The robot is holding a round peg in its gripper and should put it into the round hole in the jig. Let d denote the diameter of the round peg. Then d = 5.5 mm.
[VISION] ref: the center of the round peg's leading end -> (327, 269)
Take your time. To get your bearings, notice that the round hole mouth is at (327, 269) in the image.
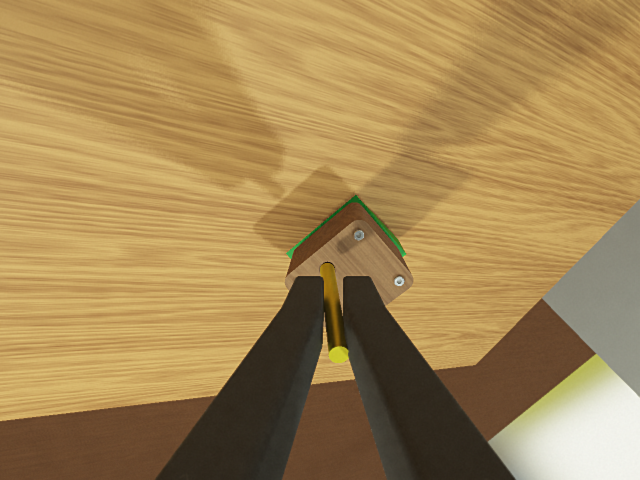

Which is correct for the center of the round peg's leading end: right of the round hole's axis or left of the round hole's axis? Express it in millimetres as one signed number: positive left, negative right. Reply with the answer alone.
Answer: 0.2

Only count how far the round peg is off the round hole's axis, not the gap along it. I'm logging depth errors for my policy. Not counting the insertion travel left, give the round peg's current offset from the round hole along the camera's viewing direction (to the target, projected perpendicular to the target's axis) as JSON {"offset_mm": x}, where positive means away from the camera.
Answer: {"offset_mm": -3.5}

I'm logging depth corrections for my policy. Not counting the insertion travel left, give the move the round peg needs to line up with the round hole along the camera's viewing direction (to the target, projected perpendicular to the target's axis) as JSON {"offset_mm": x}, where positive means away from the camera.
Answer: {"offset_mm": 3.5}

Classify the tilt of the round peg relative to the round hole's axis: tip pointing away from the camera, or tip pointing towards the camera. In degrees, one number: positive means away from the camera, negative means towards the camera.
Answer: -7

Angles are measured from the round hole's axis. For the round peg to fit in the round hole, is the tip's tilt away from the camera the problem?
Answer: No

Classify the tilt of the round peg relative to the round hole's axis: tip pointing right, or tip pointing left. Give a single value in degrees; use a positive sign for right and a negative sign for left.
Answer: -5

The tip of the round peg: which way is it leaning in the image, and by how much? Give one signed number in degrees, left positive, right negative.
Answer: 5°

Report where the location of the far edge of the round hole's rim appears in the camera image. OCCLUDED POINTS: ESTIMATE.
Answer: (327, 275)

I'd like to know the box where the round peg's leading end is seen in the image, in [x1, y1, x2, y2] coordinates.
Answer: [319, 262, 334, 275]

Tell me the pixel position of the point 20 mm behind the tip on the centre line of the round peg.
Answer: (331, 297)

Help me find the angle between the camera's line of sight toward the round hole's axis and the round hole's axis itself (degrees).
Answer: 21

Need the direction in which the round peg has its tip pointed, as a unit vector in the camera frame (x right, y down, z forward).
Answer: [-0.05, -0.40, 0.92]

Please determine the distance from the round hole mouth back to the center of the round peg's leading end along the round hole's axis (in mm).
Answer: 9.3

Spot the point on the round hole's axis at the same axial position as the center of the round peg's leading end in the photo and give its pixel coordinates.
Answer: (327, 277)

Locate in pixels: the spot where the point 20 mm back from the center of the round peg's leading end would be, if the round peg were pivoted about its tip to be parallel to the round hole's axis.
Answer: (326, 291)

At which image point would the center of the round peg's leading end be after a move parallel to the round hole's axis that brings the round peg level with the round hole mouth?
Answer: (327, 260)
